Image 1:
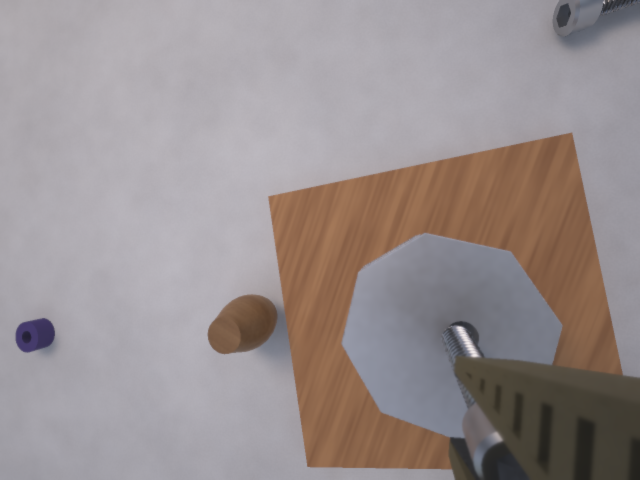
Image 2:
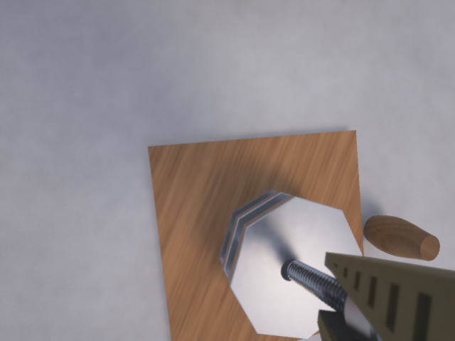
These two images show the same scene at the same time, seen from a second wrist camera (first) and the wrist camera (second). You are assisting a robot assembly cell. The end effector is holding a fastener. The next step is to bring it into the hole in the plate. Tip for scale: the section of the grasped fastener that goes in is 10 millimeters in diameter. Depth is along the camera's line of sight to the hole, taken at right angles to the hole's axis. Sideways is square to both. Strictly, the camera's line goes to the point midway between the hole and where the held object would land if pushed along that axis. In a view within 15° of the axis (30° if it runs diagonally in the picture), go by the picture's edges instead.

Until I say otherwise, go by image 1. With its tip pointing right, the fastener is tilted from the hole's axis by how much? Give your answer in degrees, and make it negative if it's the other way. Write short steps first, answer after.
Tip at (456,338)
30 mm back along its center line: (488,403)
If it were straight, that would be at (490,379)
The difference has a component of 1.0 px left
At about 4.66 px/mm, that's 1.0 / 4.66 = 0.2 mm
Its tail end leans asin(0.2 / 30) = 0° that way
Answer: 0

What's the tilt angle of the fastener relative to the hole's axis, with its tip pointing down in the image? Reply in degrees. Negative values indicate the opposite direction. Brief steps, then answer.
Tip at (456,338)
30 mm back along its center line: (488,403)
If it were straight, that would be at (490,379)
The difference has a component of 25.1 px down in the image
At about 4.23 px/mm, that's 25.1 / 4.23 = 5.9 mm
Its tail end leans asin(5.9 / 30) = 11° that way, so its tip points up in the image
Answer: -11
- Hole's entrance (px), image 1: (461,336)
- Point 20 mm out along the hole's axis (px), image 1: (483,360)
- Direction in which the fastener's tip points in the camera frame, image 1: [0.22, -0.18, 0.96]
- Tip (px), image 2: (295,270)
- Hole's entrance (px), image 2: (290,270)
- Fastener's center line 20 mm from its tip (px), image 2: (325,287)
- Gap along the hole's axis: 1.0 mm
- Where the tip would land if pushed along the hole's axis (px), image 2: (294,269)
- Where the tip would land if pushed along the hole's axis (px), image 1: (455,337)

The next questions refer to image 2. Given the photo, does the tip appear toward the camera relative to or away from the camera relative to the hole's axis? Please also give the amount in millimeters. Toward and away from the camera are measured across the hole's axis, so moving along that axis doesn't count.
1.4 mm away

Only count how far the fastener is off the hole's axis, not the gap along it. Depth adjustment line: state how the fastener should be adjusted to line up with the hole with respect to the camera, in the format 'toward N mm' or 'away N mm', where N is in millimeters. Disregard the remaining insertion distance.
toward 1.4 mm
